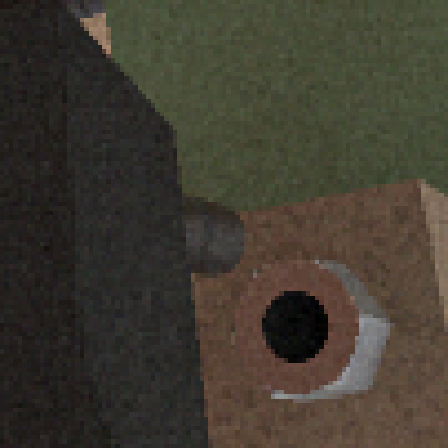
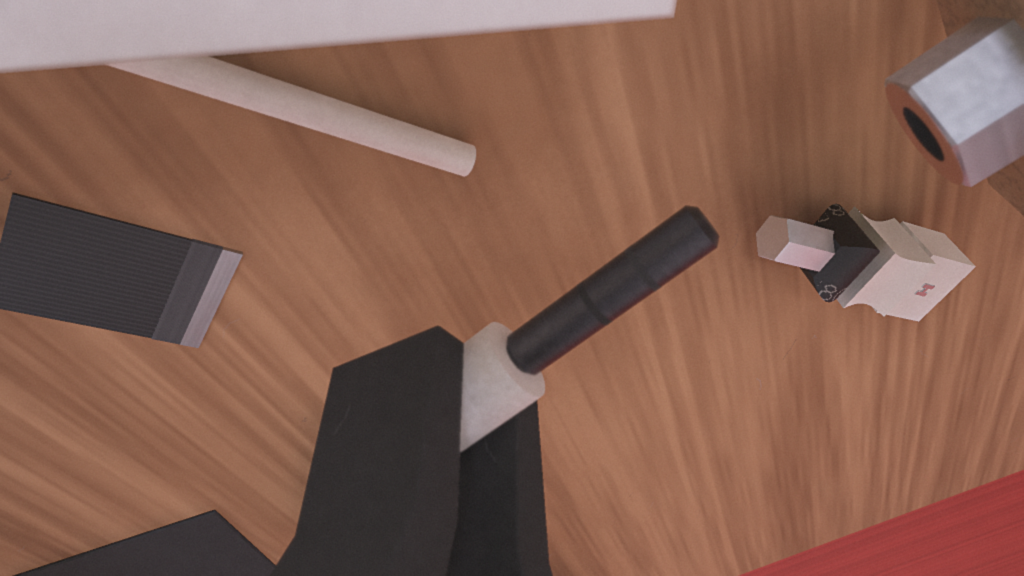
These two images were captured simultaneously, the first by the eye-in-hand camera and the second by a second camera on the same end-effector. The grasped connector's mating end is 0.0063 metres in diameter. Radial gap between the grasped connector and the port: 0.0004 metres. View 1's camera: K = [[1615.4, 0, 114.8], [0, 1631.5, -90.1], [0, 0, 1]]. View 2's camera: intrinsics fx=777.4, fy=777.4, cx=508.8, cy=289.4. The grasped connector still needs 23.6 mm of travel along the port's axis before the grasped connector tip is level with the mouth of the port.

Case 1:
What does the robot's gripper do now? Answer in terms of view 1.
Move the grasped connector 6 mm toward the bottom of the picture and 2 mm nearer to the camera. Then push it straight in.
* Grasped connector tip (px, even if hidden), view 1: [217, 241]
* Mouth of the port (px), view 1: [295, 326]
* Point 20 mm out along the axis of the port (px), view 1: [229, 310]
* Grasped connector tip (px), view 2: [708, 221]
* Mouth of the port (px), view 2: [923, 134]
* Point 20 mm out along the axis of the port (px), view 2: [758, 239]
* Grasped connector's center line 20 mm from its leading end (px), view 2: [576, 315]
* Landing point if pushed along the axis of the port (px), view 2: [891, 100]
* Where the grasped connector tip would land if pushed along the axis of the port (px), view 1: [295, 268]
